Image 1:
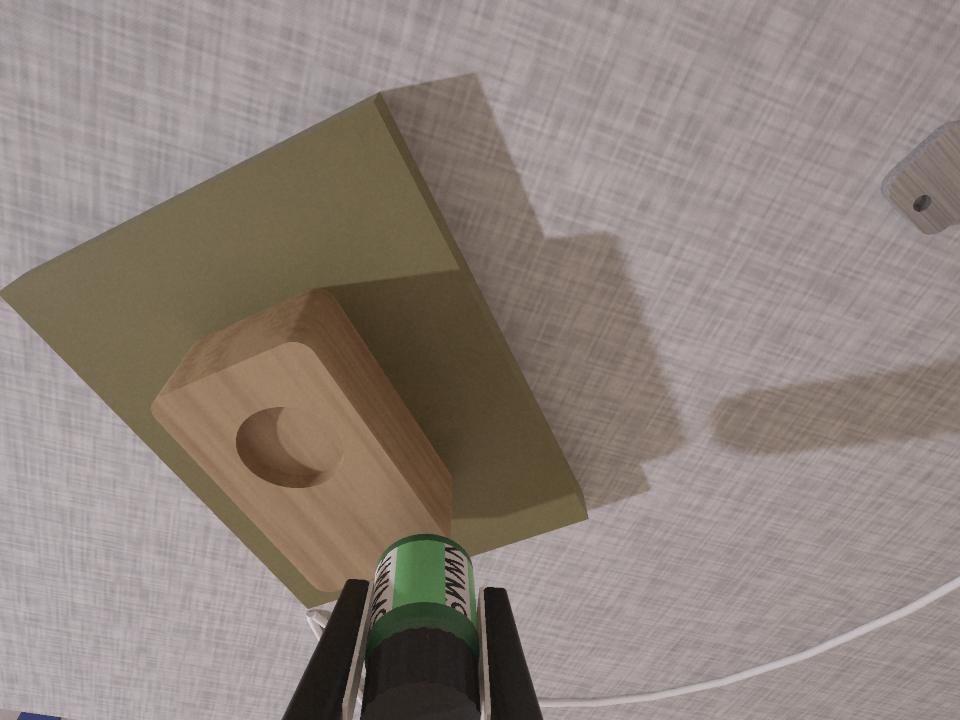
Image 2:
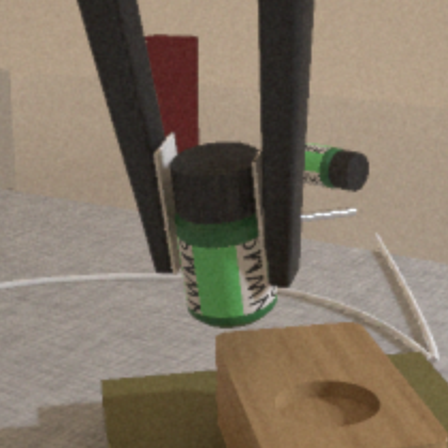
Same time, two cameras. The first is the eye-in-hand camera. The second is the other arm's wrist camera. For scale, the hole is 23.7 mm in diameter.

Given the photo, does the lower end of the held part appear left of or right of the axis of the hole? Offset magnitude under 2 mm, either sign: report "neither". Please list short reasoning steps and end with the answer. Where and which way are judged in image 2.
Leading end at (233, 308), hole at (327, 402)
Gap along the axis ≈ 9.5 mm
Pushed straight in, it lands at (233, 343)
Its miss has a component of 93.5 px left
Scale that way ≈ 4.18 px/mm
Offset = 93.5 / 4.18 = 22.4 mm
Answer: Left
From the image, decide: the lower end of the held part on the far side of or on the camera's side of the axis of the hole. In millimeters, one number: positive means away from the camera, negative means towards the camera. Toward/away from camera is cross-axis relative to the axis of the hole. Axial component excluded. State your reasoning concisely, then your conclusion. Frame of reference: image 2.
Image 2: leading end at (233, 308), hole at (327, 402)
Image 1: leading end at (424, 567), hole at (290, 449)
Let g be the gap along the axis, d the offset away from image 2's camera, and s the offset to the right in image 2
s ≈ -22.4 mm
In image 2 it looks 23.0 mm out along the axis: 0.9 g + 0.44 d + 0.02 s = 23.0
In image 1 it looks 38.3 mm across the axis (right is positive): 0.59 d - 0.81 s = 38.3
Solving: g = 9.4 mm, d = 34.2 mm
Answer: 34.2
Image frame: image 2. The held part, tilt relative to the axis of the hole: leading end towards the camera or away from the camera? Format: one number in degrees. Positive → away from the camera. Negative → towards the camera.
10
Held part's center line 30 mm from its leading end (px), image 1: (422, 674)
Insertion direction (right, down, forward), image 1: [-0.02, -0.54, 0.84]
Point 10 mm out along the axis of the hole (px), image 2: (328, 361)
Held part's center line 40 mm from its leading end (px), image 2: (215, 161)
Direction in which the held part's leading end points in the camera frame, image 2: [0.06, 0.84, 0.53]
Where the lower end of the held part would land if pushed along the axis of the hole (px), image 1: (427, 536)
